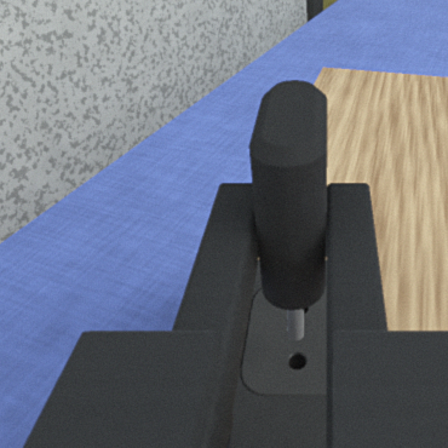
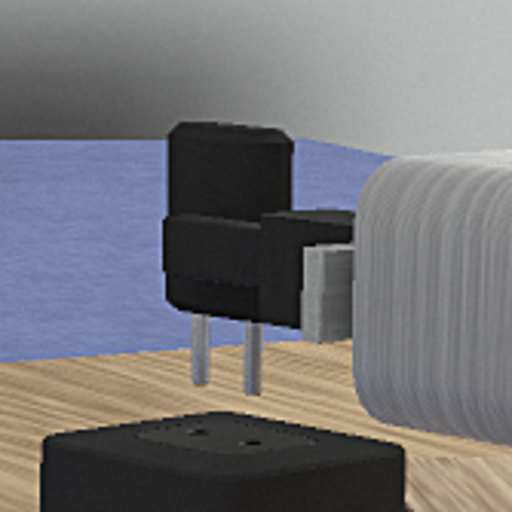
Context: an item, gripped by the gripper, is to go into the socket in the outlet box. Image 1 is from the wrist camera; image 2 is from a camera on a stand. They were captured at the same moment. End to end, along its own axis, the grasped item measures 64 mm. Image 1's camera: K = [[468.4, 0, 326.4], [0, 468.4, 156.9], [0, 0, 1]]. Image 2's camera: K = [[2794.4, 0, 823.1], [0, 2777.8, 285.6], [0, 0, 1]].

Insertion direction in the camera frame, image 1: [-0.01, 0.84, 0.54]
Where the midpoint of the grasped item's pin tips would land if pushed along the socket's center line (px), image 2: (226, 437)
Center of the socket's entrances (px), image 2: (225, 437)
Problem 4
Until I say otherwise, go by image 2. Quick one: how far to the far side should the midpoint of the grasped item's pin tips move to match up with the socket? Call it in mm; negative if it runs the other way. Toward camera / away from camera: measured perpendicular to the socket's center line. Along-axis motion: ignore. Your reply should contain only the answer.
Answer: 0.2
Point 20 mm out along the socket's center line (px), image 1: (297, 287)
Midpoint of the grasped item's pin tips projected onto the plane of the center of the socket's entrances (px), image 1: (299, 333)
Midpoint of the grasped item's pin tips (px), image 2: (226, 389)
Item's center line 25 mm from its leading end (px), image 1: (295, 242)
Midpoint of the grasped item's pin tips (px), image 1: (297, 306)
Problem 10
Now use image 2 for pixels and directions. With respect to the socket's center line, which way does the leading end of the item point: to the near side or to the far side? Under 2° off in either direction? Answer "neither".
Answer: neither
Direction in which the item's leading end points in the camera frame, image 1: [-0.01, 0.84, 0.54]
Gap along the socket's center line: 12.0 mm
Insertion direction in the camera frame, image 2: [-0.04, 0.99, 0.12]
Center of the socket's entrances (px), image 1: (299, 332)
